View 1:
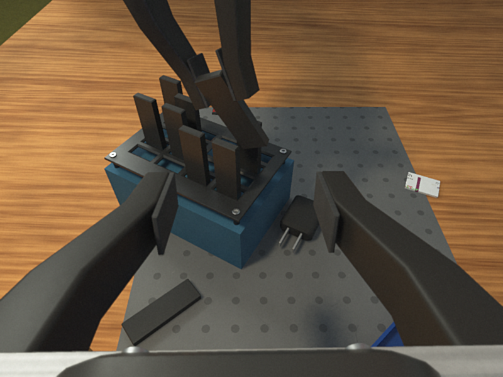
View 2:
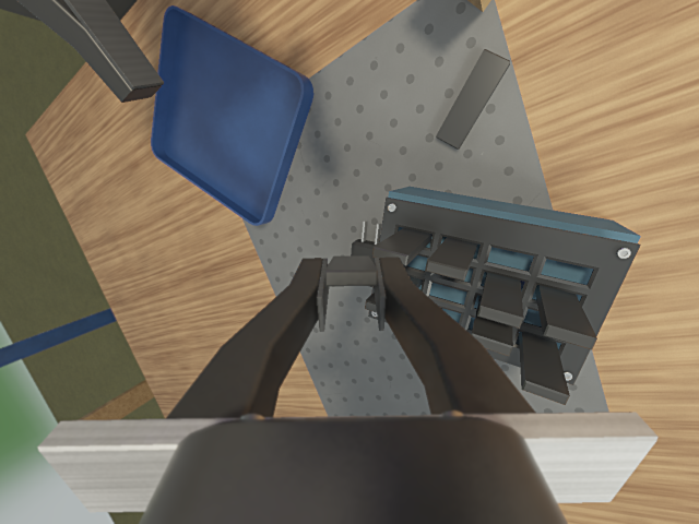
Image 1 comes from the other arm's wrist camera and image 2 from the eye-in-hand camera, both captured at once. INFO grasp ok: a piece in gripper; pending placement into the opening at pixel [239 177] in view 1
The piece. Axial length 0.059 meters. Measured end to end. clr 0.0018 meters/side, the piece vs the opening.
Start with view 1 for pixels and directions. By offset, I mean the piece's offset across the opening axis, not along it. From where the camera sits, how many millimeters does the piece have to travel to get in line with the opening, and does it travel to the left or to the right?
13 mm, to the left

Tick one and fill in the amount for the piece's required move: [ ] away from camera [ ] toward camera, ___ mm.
Away from camera, 18 mm

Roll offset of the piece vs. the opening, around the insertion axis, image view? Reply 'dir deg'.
ccw 10

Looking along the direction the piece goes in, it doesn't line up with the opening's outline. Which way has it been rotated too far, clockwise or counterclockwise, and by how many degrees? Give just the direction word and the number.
counterclockwise 10

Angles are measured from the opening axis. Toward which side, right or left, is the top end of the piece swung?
left
